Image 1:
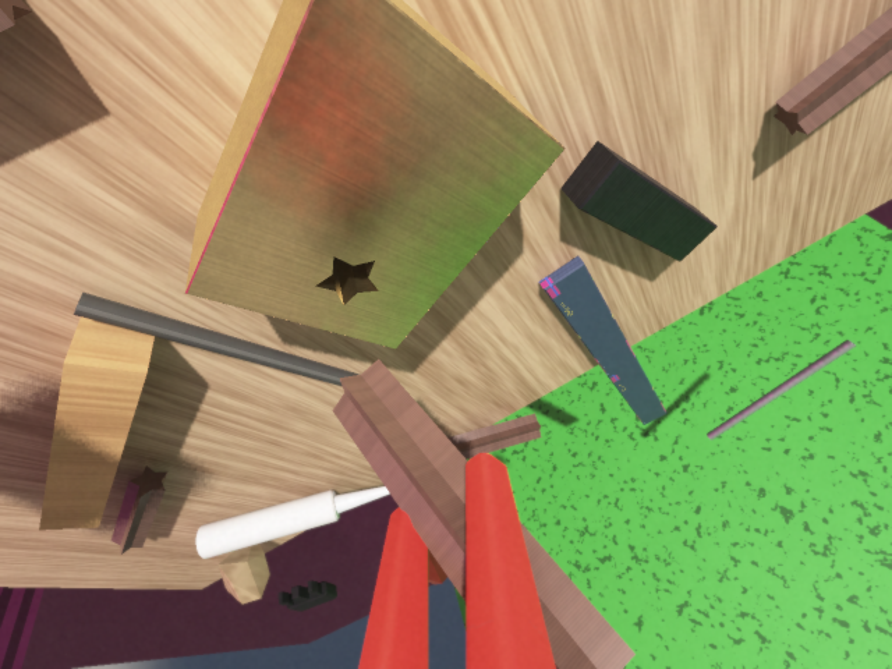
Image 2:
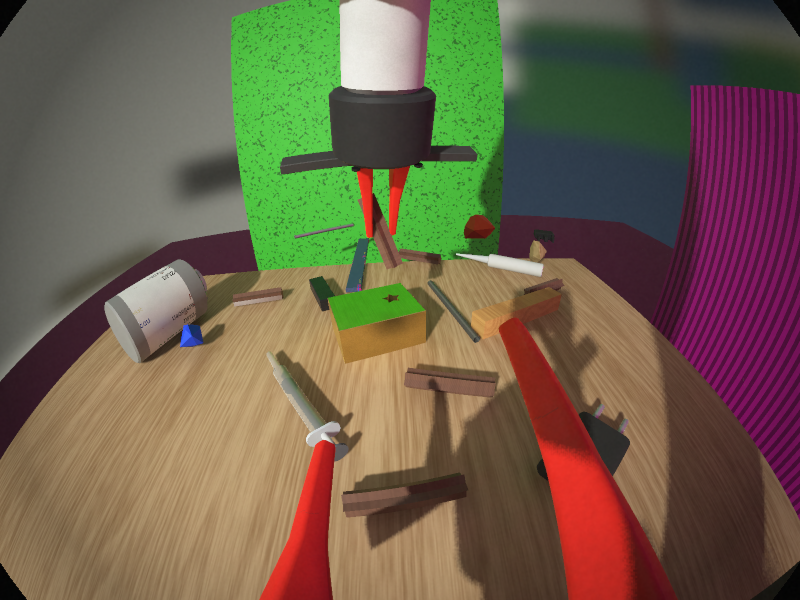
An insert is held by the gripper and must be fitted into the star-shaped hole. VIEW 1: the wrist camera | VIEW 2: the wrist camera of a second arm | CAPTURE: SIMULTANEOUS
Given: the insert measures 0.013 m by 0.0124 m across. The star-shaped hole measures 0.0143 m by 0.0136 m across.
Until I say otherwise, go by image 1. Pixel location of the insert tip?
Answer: (362, 387)
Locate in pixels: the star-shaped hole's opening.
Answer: (349, 280)
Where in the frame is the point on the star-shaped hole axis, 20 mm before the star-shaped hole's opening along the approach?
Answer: (363, 348)
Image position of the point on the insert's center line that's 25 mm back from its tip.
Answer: (442, 489)
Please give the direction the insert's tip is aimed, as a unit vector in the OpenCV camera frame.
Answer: [-0.61, -0.57, 0.55]
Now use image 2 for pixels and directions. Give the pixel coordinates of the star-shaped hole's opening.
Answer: (391, 298)
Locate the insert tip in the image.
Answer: (395, 265)
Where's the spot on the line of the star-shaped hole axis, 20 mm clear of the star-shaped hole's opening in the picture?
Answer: (390, 274)
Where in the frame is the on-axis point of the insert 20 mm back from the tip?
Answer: (384, 241)
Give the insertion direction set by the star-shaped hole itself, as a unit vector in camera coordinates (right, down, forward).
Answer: [0.04, 0.87, 0.49]
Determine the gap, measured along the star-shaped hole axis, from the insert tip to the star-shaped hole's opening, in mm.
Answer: 25.8
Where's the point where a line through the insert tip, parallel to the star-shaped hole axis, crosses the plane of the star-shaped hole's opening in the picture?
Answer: (396, 296)
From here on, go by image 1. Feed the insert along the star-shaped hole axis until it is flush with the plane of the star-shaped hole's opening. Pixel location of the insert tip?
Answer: (344, 296)
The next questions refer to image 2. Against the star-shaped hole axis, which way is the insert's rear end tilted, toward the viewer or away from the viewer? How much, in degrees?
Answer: 11 degrees away
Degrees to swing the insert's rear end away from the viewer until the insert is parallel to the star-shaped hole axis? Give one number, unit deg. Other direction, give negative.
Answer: -11
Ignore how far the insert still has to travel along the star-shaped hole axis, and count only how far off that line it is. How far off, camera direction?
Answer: 2.6 mm too far from the camera.
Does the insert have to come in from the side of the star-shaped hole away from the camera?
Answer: Yes
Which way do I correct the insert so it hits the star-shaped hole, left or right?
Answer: left
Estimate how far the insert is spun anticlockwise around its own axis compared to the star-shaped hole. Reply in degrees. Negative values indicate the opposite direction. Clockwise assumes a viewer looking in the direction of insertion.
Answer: 15
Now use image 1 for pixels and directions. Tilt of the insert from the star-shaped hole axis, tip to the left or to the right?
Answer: left
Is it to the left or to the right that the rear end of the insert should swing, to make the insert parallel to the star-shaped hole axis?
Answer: left
